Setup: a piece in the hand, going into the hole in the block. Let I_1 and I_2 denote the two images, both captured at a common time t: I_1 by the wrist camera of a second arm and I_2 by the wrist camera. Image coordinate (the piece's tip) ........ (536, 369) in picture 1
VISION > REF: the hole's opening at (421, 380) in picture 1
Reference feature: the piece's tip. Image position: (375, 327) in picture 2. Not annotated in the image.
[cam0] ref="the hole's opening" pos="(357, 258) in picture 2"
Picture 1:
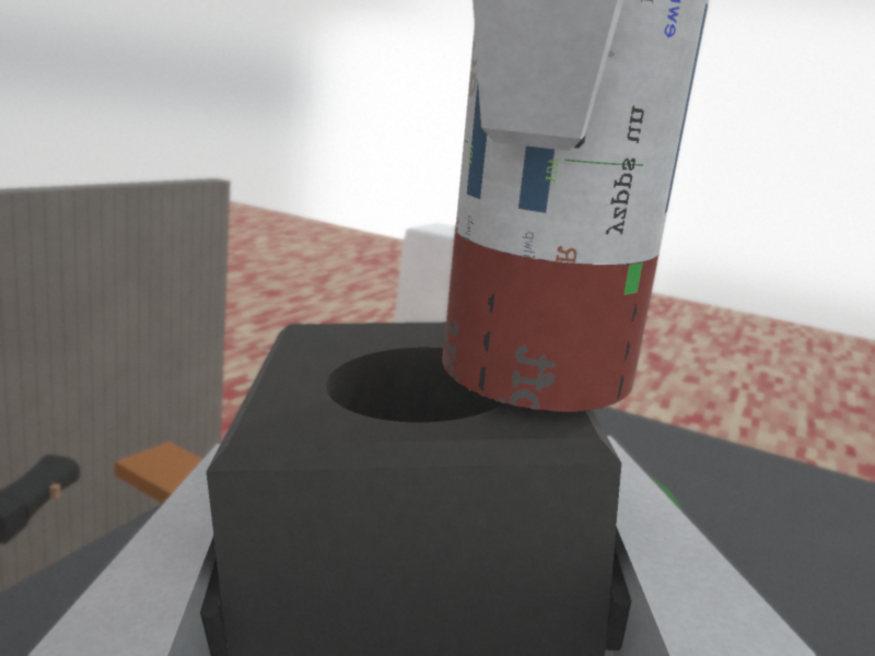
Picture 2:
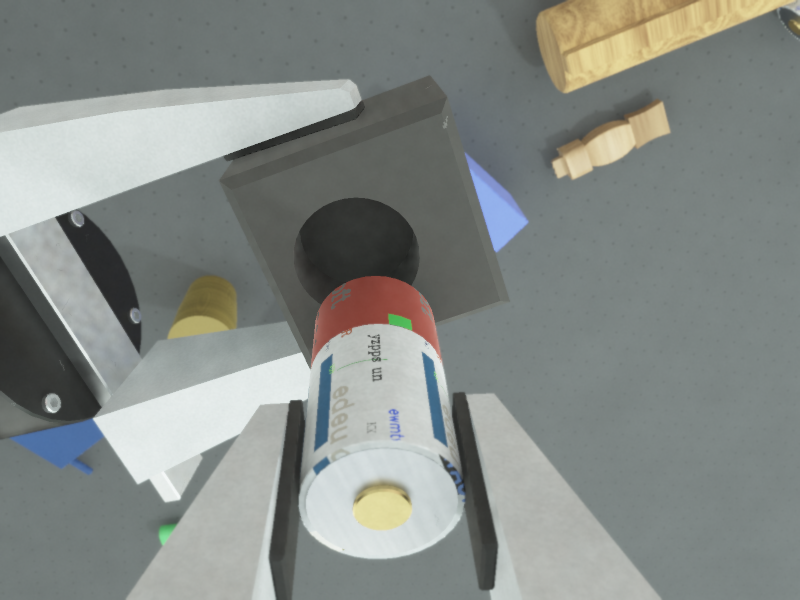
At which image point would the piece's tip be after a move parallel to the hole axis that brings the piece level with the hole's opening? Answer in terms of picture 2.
(374, 322)

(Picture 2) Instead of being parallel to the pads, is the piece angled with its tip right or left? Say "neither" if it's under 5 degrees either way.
neither

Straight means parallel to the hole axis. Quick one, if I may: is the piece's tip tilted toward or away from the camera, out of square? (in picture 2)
Toward

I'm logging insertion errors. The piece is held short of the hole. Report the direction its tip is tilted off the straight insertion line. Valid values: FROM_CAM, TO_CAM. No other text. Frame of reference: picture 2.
TO_CAM

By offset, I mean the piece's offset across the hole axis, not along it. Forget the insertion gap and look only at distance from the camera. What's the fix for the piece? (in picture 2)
Move it toward the camera.

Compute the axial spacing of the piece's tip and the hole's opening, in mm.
2 mm

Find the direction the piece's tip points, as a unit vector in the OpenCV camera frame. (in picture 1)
[-0.08, 0.93, 0.35]

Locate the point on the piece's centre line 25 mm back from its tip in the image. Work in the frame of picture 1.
(562, 187)

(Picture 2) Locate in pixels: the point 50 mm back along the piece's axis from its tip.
(382, 505)

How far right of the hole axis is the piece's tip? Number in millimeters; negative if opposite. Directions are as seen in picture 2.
3

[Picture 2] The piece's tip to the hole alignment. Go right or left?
left

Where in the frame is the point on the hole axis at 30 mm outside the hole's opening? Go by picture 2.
(357, 324)

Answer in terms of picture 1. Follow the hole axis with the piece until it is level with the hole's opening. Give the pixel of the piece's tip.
(535, 383)

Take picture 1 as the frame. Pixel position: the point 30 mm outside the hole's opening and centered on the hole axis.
(419, 160)

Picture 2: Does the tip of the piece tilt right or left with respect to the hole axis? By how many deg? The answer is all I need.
0 degrees

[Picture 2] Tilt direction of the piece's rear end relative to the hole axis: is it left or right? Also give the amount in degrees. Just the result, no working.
0 degrees

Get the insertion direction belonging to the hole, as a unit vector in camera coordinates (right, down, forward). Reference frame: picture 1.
[0.00, 0.95, 0.32]

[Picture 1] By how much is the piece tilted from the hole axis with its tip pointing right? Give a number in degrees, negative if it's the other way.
-5

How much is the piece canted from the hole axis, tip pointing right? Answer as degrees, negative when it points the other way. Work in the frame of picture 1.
-5

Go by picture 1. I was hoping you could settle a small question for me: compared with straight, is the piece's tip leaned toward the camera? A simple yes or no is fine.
No

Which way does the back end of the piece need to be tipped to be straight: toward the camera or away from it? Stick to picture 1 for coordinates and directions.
The back end needs to be tipped away from the camera.
